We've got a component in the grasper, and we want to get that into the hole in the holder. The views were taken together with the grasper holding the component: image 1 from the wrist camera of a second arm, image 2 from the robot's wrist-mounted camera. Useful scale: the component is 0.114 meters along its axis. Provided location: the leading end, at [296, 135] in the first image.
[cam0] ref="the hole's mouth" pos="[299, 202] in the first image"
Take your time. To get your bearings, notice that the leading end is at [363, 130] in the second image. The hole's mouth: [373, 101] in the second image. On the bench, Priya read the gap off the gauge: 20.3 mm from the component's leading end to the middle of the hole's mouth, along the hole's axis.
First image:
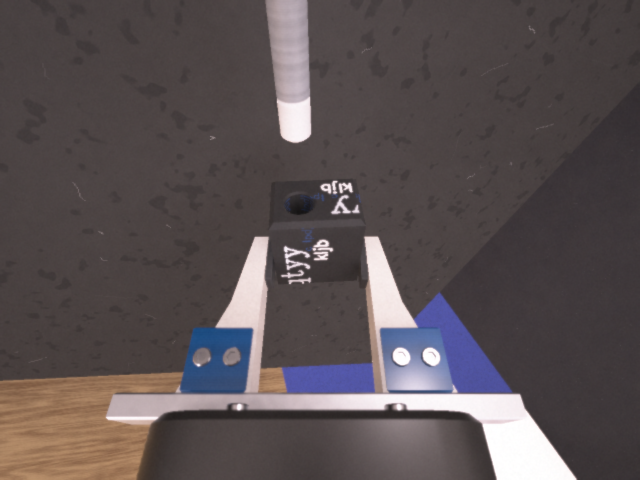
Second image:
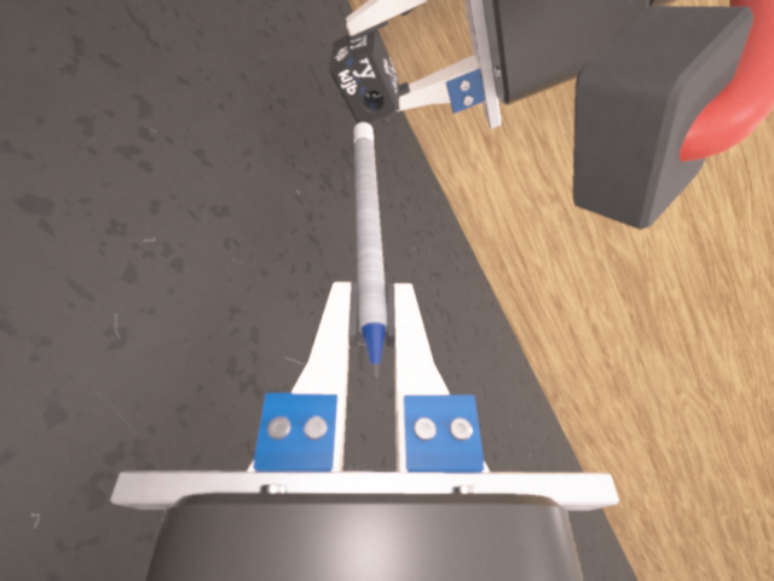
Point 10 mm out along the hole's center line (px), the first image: [297, 176]
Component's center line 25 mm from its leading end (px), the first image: [288, 31]
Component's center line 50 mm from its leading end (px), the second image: [367, 208]
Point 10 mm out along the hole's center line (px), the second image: [373, 113]
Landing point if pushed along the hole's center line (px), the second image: [364, 105]
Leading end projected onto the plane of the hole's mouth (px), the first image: [299, 193]
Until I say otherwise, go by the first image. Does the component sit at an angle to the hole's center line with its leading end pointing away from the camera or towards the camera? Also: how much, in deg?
Away, 3°
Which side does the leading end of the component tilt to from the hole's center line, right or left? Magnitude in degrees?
Right, 1°
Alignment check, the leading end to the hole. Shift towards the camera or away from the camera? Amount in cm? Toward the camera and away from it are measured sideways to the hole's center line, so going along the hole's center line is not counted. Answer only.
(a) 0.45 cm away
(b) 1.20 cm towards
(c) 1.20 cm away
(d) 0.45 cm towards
d
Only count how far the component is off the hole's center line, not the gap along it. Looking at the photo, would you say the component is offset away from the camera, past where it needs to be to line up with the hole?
Yes
